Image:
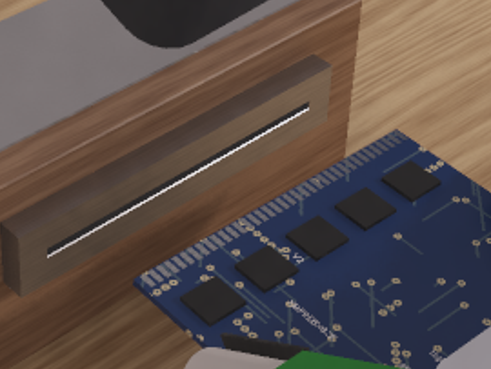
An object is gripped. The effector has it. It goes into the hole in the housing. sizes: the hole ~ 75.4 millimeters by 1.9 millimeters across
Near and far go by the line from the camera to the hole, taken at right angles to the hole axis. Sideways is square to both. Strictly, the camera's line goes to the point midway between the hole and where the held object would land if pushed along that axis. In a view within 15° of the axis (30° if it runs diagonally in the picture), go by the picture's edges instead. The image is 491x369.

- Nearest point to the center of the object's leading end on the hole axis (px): [250, 219]

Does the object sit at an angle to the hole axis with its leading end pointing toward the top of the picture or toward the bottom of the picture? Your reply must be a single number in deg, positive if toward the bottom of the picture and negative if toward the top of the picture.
-2

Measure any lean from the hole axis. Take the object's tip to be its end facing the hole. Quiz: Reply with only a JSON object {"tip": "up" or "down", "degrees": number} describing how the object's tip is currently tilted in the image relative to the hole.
{"tip": "up", "degrees": 2}

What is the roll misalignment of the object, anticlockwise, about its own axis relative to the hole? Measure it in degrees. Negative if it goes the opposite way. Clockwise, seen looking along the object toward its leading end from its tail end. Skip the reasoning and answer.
0

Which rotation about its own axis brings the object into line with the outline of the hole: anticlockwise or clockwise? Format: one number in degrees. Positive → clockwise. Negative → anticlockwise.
0
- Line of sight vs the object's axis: 60°
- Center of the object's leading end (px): [272, 201]
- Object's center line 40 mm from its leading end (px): [418, 314]

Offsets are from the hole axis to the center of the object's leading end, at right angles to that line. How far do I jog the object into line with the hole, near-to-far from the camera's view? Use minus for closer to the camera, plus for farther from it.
-3.1 mm

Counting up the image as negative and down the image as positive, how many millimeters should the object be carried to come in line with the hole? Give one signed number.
+5.8 mm

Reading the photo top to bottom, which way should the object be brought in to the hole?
Toward the bottom
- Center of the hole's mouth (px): [187, 174]
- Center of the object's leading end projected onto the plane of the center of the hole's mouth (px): [209, 156]
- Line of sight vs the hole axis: 56°
